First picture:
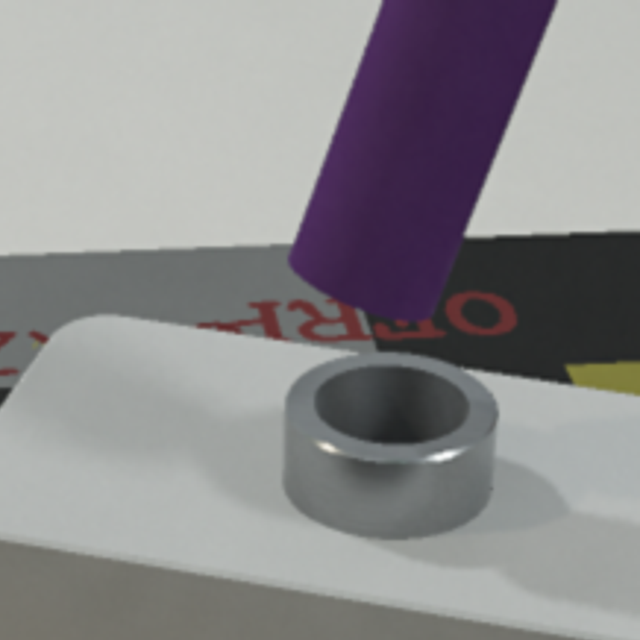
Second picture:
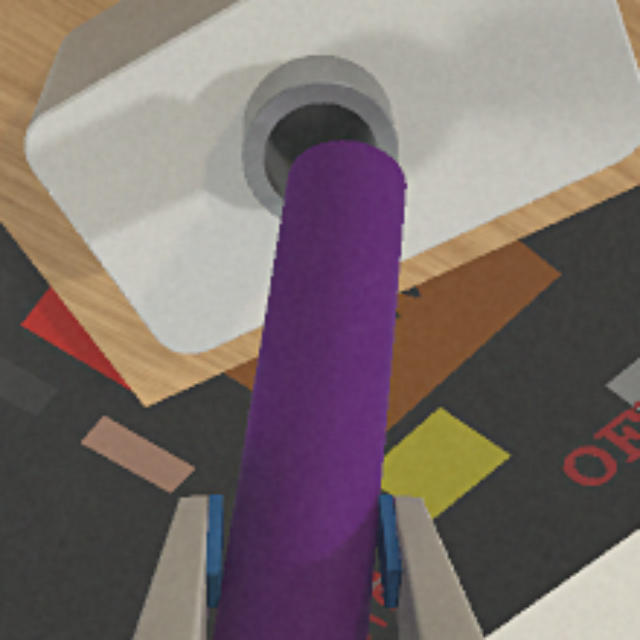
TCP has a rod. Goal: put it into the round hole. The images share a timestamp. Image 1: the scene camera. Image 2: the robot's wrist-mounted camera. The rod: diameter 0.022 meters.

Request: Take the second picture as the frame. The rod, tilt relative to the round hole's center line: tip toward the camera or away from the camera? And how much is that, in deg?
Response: 17.3 degrees toward
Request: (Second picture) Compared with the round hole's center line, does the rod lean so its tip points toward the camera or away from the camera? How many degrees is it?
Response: 17.3 degrees toward
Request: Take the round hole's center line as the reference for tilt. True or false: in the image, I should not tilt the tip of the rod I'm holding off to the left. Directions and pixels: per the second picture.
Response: False
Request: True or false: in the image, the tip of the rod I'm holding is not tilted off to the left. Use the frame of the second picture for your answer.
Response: True
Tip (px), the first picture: (361, 284)
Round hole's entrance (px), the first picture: (391, 404)
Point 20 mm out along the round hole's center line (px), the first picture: (398, 280)
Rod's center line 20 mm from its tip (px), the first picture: (411, 153)
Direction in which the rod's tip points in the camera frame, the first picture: [-0.35, 0.83, 0.44]
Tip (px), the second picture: (346, 186)
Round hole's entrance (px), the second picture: (320, 158)
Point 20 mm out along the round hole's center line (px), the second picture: (324, 205)
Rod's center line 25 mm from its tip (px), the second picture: (333, 291)
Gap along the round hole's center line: 19.1 mm
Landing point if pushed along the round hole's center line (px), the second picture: (340, 141)
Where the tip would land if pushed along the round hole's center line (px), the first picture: (355, 402)
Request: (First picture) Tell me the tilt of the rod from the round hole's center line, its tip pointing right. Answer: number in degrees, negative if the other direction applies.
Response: -17.6
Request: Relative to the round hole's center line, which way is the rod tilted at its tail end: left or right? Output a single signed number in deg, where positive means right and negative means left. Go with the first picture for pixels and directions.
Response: 17.6
